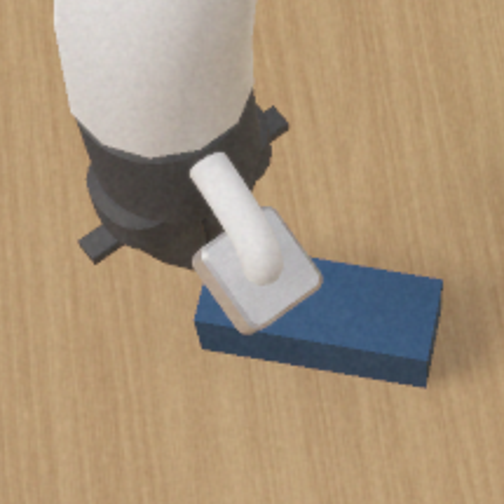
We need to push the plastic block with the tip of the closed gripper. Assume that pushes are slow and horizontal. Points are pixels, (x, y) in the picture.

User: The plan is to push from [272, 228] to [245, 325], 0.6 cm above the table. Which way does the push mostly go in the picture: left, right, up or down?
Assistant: down

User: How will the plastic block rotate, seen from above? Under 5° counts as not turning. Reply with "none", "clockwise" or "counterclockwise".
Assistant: counterclockwise
